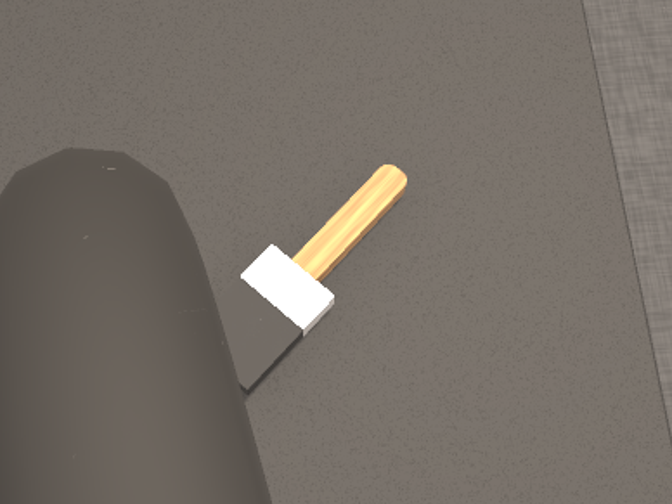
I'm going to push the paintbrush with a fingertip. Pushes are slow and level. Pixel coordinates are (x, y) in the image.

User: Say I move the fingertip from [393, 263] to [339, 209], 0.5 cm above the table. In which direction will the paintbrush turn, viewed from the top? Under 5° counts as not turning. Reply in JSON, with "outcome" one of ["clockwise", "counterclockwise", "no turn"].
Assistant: {"outcome": "counterclockwise"}
